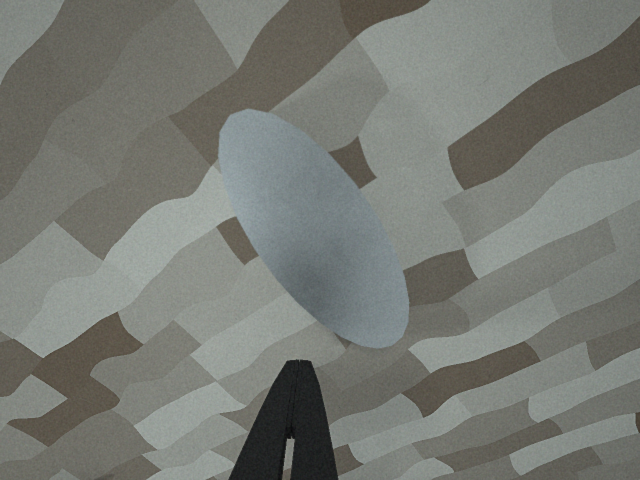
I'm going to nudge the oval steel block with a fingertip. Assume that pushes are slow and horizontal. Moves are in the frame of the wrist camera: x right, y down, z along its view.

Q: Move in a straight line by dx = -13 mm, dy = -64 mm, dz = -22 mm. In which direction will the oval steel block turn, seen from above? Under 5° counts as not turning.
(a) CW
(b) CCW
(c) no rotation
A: a

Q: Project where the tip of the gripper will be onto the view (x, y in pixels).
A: [256, 219]

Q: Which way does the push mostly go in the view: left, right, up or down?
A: up

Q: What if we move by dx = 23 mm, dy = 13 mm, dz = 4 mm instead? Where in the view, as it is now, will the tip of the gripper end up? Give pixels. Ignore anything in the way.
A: [348, 388]
